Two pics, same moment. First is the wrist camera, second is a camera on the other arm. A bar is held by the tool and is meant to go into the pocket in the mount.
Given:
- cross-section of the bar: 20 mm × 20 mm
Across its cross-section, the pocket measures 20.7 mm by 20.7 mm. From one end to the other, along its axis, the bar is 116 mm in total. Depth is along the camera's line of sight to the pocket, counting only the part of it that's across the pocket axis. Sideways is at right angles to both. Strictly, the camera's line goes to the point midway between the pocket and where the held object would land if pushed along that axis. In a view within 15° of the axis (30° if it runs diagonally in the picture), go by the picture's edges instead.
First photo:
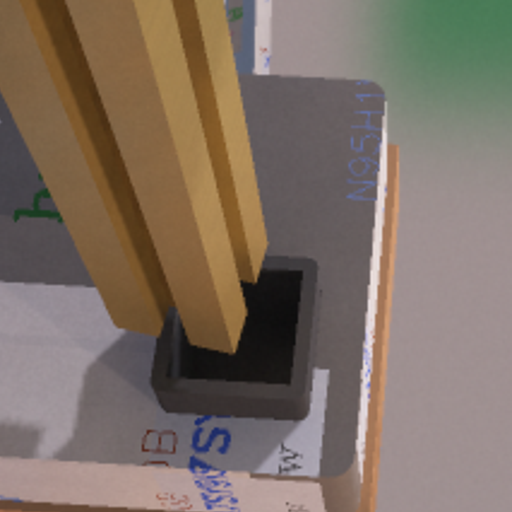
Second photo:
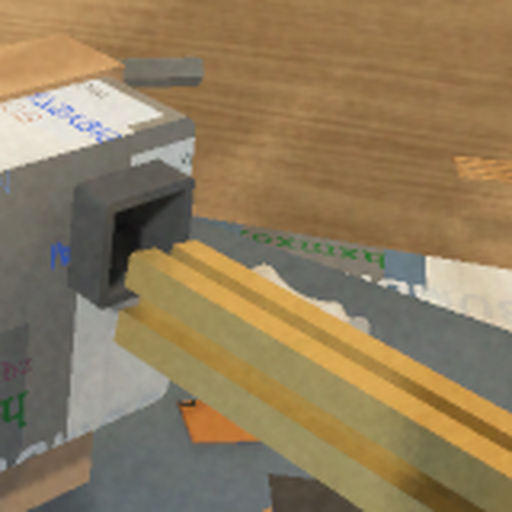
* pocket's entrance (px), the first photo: (235, 323)
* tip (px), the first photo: (192, 284)
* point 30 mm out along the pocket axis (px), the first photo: (213, 243)
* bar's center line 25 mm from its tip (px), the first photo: (171, 220)
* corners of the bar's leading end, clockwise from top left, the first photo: (153, 218), (267, 243), (234, 354), (115, 327)
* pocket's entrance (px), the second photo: (147, 243)
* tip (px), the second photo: (155, 290)
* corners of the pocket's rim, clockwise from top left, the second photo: (114, 212), (186, 188), (177, 271), (107, 298)
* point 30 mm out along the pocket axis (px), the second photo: (250, 309)
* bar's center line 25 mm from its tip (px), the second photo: (246, 345)
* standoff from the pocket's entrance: 7.1 mm
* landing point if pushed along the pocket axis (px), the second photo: (133, 274)
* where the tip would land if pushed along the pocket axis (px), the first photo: (198, 302)
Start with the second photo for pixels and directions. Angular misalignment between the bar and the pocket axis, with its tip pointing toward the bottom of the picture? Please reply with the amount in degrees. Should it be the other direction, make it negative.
2
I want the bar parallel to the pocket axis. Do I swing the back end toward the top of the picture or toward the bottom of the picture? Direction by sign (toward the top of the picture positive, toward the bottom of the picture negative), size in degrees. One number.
-2
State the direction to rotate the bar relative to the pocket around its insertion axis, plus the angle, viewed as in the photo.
counterclockwise, 9°
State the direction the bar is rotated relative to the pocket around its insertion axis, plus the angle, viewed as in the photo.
clockwise, 9°
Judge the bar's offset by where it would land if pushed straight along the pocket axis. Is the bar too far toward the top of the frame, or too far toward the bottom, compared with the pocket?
Too far toward the bottom
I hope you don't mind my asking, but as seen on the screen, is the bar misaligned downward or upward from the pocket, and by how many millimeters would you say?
Downward, 7.3 mm
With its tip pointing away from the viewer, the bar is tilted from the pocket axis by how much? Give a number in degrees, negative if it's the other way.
-1
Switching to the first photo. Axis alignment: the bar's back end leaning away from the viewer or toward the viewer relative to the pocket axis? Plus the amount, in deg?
2° toward
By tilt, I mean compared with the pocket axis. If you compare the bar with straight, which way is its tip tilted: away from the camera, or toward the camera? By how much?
Away from the camera, 2 degrees
